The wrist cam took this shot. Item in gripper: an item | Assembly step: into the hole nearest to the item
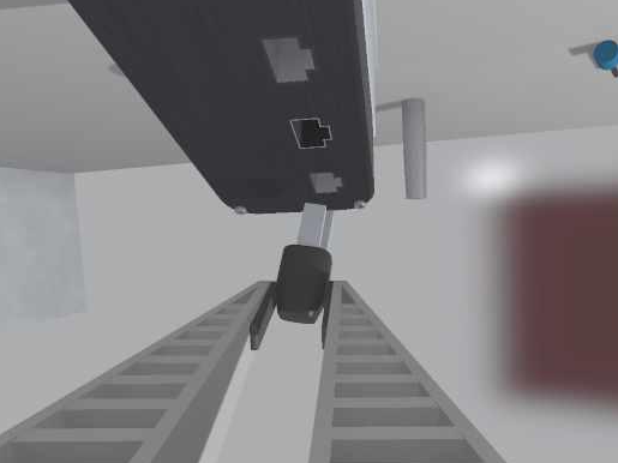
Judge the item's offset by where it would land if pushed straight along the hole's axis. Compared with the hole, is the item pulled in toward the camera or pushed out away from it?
Pushed out

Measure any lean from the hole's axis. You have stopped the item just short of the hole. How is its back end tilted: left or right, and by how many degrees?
Left, 8°

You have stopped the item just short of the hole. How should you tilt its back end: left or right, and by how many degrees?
Right, 8°

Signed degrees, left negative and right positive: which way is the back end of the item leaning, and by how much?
-8°

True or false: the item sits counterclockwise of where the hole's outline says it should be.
False.

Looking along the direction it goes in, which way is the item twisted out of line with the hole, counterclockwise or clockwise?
It's twisted 6° clockwise out of line.

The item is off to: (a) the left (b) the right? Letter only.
a

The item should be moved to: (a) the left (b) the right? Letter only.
b
